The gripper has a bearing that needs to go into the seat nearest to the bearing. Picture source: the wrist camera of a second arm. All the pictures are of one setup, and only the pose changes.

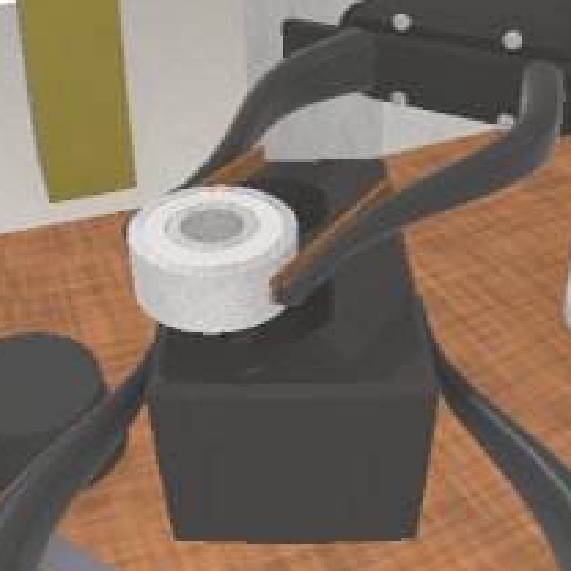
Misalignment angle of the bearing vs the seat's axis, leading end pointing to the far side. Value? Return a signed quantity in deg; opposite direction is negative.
0
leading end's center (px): [216, 281]
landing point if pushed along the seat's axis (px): [220, 328]
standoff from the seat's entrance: 10.7 mm

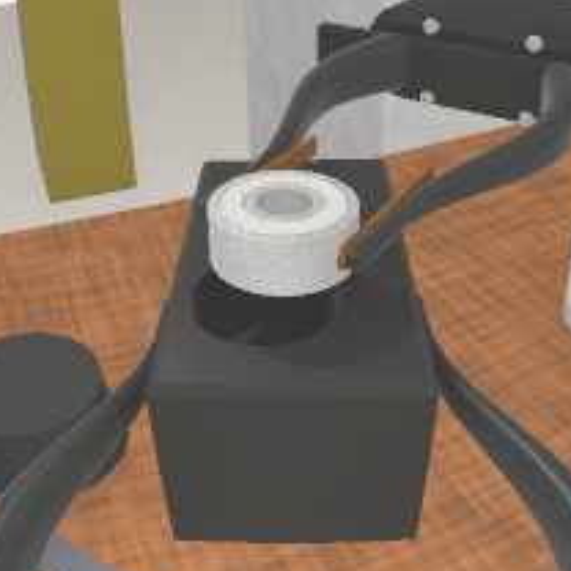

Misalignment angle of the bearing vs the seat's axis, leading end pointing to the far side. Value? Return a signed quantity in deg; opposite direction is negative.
-1
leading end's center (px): [284, 254]
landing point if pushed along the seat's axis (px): [284, 280]
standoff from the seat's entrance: 6.3 mm

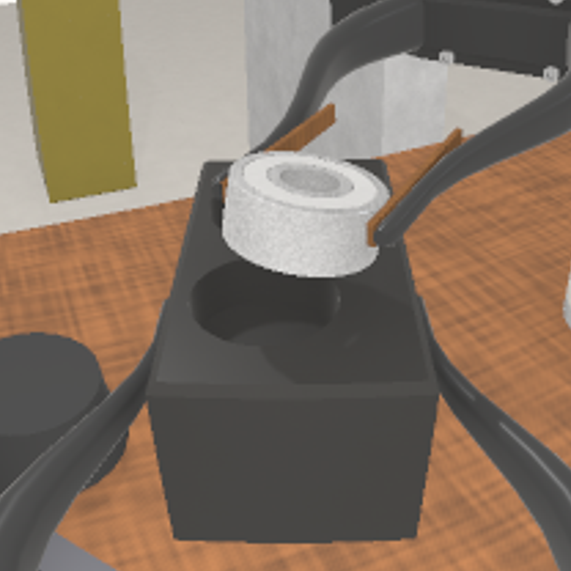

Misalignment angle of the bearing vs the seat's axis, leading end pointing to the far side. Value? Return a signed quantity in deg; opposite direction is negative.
-6
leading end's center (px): [300, 237]
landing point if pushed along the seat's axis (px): [300, 298]
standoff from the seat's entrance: 13.9 mm

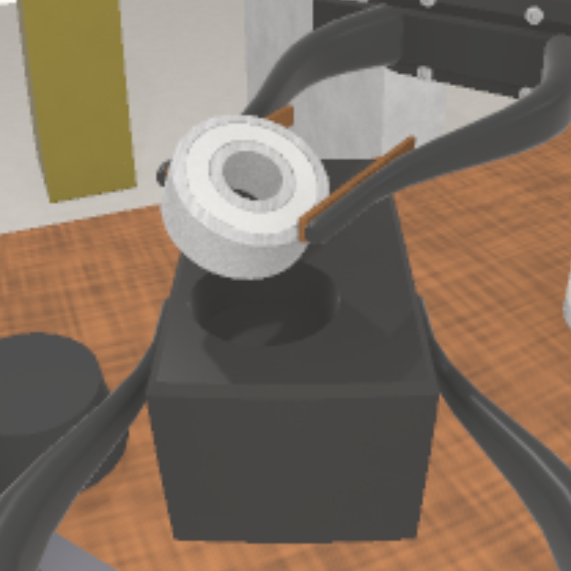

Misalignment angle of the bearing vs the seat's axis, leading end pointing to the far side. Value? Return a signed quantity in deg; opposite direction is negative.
25
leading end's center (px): [236, 212]
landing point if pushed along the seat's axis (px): [241, 285]
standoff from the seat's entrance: 17.0 mm

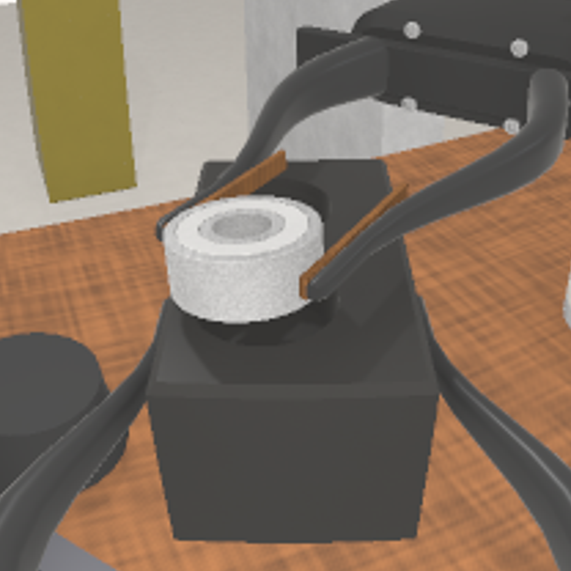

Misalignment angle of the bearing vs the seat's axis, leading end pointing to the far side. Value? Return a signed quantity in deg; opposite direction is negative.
-7
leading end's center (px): [247, 282]
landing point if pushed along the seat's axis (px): [248, 306]
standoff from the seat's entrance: 5.8 mm

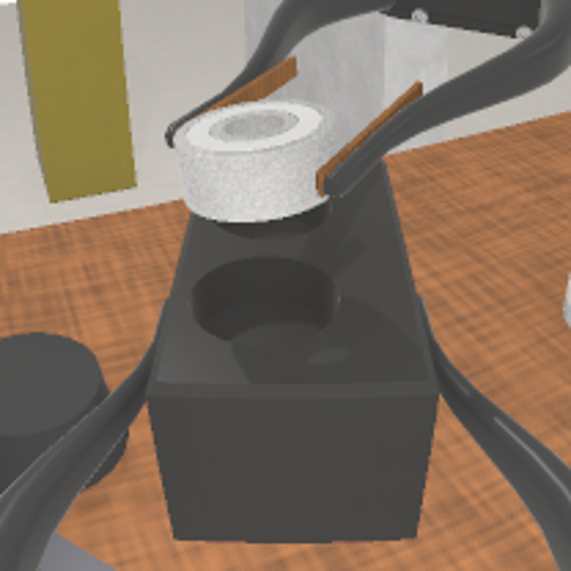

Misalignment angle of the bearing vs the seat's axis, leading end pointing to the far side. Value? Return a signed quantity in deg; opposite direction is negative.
-4
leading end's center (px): [262, 185]
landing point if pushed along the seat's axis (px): [266, 290]
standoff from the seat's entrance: 23.5 mm
